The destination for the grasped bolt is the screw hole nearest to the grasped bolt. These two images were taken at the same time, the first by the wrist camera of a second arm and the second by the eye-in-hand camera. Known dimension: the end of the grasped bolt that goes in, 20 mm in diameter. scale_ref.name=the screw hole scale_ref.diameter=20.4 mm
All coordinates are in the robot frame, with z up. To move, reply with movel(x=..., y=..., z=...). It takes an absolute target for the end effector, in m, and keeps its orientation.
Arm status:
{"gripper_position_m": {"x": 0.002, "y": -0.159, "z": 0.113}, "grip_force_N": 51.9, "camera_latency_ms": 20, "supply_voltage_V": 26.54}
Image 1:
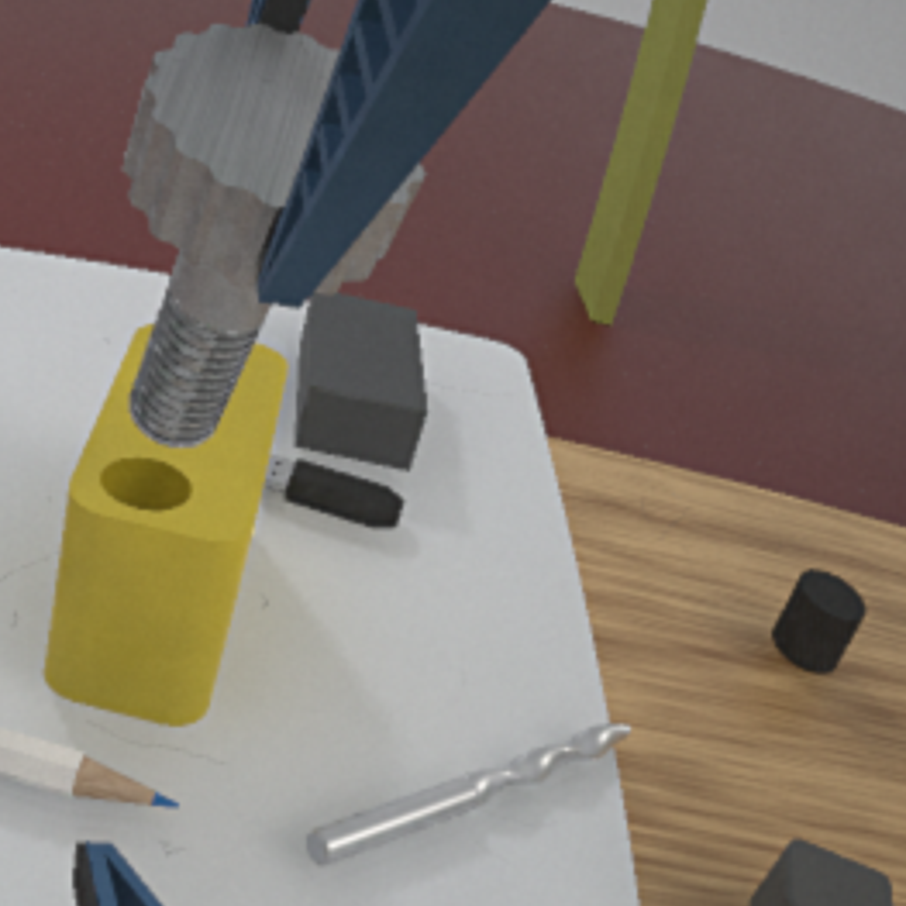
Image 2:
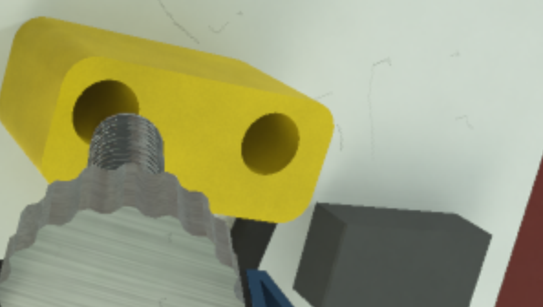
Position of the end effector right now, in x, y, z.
{"x": 0.002, "y": -0.159, "z": 0.113}
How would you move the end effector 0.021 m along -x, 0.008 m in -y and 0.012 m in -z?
movel(x=-0.019, y=-0.167, z=0.101)
